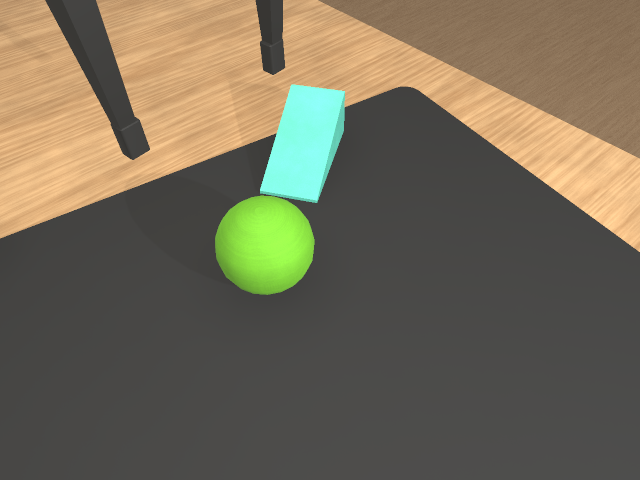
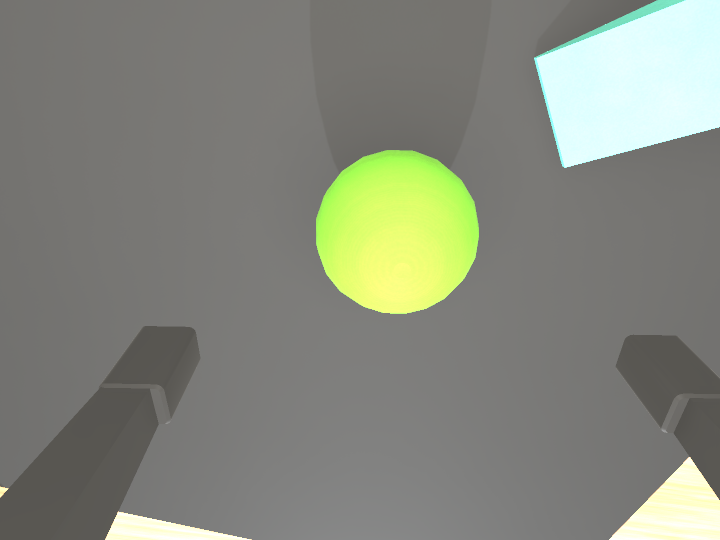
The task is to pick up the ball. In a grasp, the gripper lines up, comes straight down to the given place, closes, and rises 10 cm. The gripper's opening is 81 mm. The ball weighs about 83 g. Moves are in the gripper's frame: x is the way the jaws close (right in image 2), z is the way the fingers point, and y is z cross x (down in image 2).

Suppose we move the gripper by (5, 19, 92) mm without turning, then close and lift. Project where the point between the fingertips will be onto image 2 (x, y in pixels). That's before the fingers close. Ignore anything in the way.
(396, 241)

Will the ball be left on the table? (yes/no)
no

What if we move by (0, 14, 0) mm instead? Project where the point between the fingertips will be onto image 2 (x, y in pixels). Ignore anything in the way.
(404, 401)

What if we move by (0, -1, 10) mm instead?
(407, 314)
